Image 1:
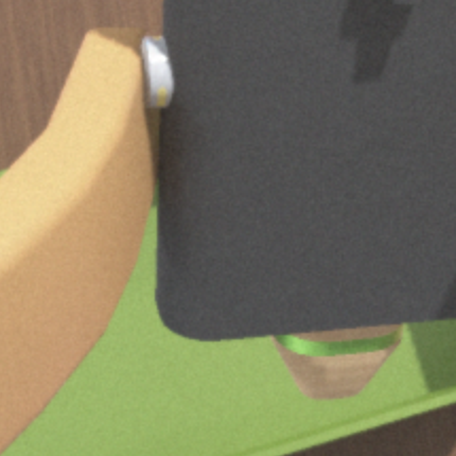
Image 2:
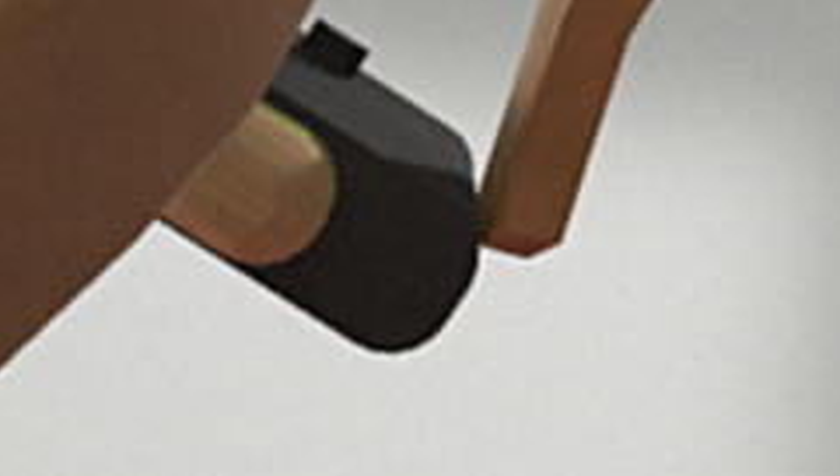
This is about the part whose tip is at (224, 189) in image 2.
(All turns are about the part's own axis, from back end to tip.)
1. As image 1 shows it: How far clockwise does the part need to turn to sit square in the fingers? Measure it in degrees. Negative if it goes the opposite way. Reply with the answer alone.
16
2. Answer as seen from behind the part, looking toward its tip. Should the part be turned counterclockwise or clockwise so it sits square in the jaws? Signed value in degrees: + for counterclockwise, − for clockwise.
-16
